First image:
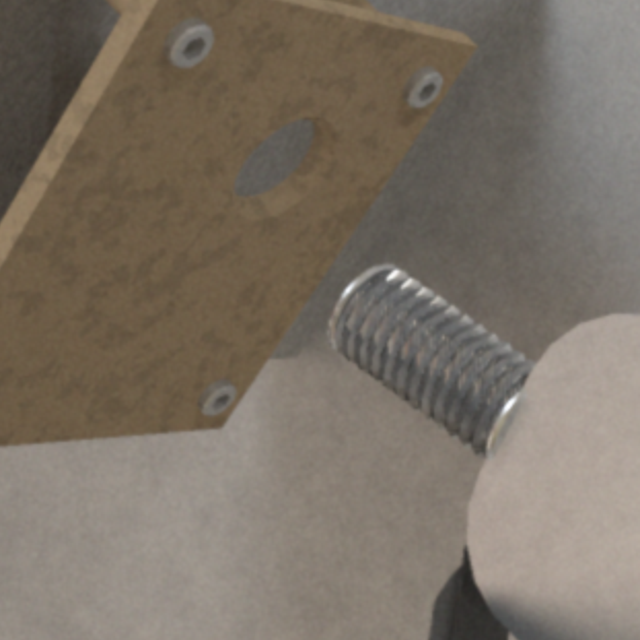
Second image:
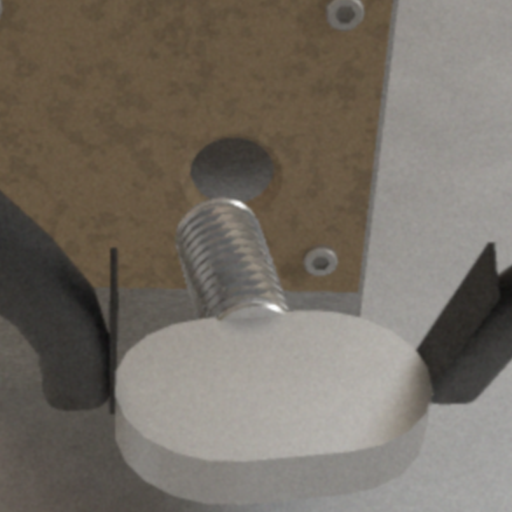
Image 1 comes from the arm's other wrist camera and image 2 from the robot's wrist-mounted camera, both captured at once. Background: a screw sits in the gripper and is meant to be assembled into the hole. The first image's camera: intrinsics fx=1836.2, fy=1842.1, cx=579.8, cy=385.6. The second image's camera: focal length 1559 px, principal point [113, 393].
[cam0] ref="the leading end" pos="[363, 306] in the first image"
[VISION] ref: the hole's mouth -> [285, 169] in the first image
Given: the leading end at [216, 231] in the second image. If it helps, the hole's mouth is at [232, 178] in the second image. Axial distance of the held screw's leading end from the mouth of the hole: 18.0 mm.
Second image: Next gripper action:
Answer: Tilt the screw's tail end 9.6° left, pivoting on its leading end. Move the screw 0.21 cm right and 0.40 cm to the far side. Then guide it straight in.
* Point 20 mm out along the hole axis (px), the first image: [414, 301]
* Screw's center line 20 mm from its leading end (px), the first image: [523, 421]
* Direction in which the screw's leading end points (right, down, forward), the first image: [-0.76, -0.53, 0.39]
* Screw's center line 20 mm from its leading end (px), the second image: [250, 337]
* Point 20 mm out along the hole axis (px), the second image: [235, 269]
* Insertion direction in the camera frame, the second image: [0.04, -0.64, 0.77]
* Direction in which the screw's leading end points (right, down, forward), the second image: [-0.13, -0.64, 0.76]
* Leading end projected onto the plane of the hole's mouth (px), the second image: [214, 151]
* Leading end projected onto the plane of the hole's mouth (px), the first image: [247, 185]
